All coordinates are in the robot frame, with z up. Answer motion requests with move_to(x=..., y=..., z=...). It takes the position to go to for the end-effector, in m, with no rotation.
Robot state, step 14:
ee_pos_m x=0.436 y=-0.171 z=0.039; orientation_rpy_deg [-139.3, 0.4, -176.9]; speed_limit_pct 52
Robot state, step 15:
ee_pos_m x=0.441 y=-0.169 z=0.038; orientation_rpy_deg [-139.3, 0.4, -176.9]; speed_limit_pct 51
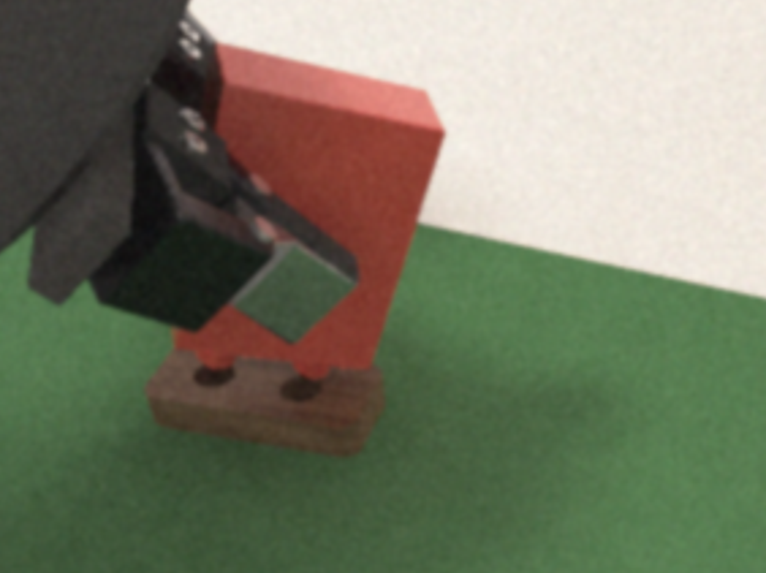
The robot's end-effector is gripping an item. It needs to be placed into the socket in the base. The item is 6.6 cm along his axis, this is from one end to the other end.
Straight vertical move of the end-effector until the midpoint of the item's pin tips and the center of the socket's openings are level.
move_to(x=0.441, y=-0.169, z=0.033)

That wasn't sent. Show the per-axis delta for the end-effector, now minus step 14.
x=0.005 y=0.002 z=-0.001

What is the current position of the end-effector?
x=0.441 y=-0.169 z=0.038
